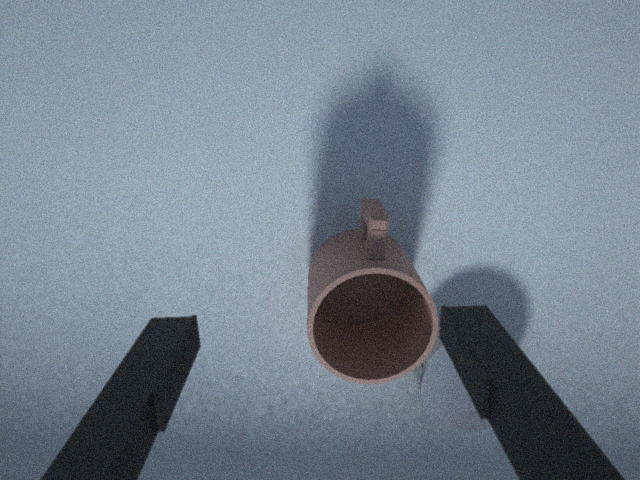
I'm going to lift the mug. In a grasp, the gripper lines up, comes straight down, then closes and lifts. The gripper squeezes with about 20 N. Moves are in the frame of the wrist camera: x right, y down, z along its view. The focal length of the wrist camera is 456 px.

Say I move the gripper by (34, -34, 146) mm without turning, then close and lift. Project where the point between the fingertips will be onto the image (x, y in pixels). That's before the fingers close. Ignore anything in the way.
(371, 233)

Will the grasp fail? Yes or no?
No
